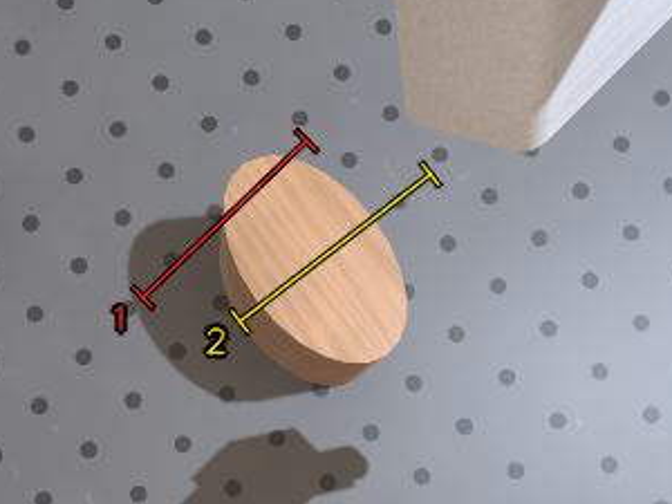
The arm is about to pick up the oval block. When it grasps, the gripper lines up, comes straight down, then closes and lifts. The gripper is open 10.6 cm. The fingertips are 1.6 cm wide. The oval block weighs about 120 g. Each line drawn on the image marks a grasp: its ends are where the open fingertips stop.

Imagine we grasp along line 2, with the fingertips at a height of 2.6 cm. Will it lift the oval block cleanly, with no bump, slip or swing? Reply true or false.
true
